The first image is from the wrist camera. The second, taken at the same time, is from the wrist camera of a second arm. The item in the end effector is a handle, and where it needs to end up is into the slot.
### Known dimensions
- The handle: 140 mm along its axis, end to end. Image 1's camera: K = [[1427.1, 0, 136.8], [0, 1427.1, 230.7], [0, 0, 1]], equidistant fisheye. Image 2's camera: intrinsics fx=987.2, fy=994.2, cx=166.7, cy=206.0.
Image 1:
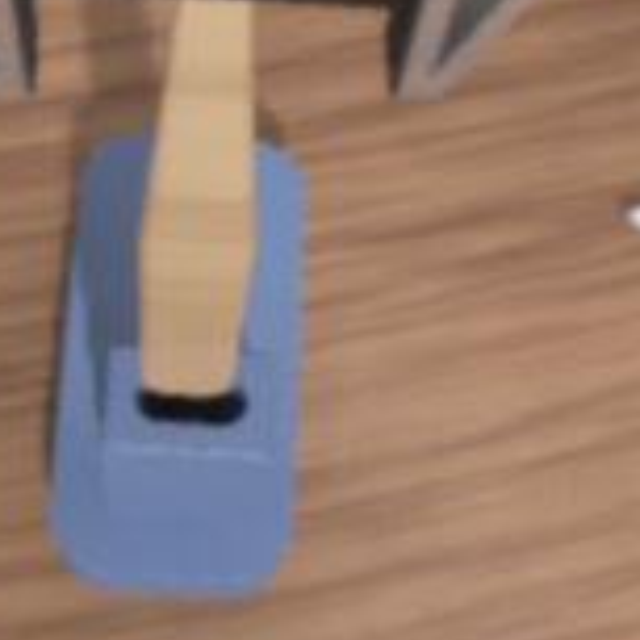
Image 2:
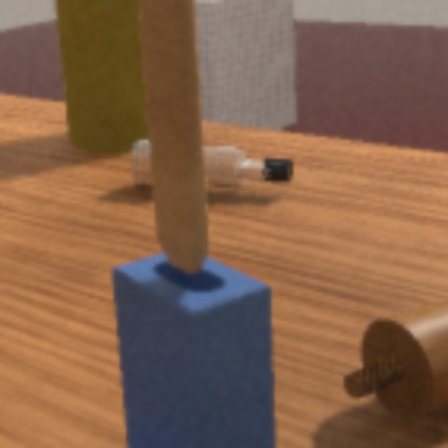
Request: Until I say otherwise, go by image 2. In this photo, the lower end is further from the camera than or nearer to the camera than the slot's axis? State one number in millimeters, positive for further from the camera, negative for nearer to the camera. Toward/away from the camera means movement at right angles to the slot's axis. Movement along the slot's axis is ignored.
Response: -1.5
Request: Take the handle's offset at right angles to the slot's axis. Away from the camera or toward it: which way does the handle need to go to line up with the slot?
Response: away
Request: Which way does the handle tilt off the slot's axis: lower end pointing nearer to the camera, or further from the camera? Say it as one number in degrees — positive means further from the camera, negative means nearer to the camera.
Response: 0
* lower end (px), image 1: [185, 386]
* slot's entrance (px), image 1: [191, 400]
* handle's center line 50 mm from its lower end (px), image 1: [196, 244]
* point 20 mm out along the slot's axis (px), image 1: [194, 353]
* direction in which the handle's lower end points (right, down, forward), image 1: [0.01, 0.41, 0.91]
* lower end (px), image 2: [184, 266]
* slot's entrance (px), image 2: [188, 275]
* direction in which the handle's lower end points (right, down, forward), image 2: [0.07, 0.95, 0.31]
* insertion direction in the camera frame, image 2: [0.07, 0.95, 0.31]
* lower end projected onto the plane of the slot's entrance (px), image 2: [185, 279]
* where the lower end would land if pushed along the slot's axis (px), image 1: [185, 391]
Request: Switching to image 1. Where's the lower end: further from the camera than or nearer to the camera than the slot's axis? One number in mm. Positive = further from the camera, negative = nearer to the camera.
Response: 1.3
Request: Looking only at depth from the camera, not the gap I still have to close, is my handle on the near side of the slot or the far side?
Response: It's on the far side.
